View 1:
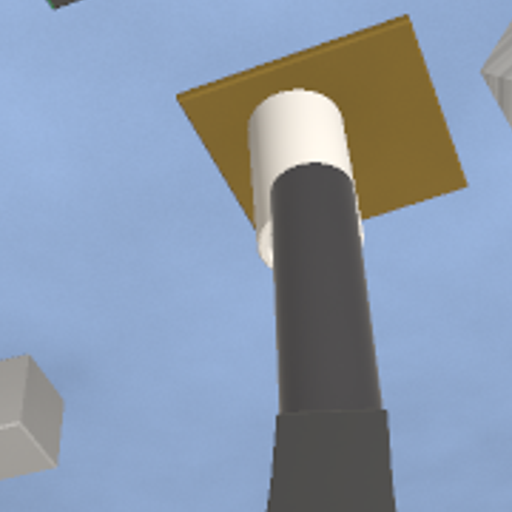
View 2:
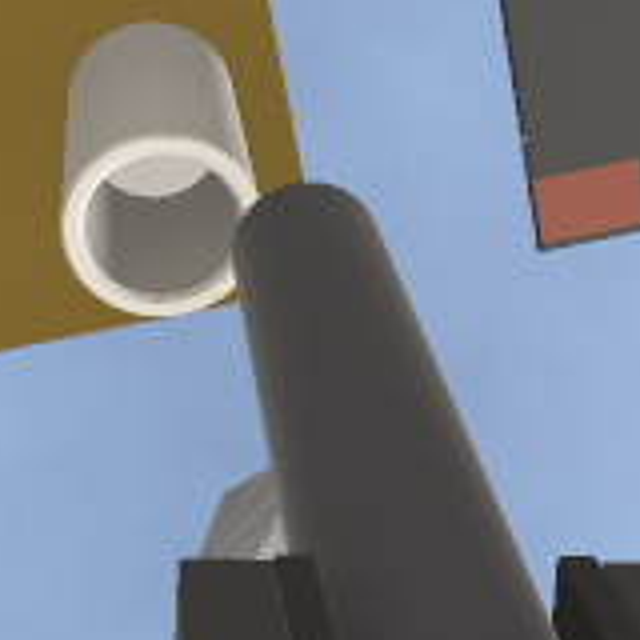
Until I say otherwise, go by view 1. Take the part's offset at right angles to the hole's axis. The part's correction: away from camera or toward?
Away from the camera.
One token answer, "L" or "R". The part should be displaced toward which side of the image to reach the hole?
L
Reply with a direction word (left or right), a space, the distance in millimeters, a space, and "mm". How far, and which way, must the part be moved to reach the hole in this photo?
left 1.5 mm
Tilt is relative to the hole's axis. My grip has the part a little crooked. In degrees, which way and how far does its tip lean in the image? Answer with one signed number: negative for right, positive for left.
-2°
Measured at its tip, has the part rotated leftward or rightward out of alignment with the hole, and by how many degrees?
Rightward, 2°
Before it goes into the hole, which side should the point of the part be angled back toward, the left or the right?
It should be angled back toward the left.
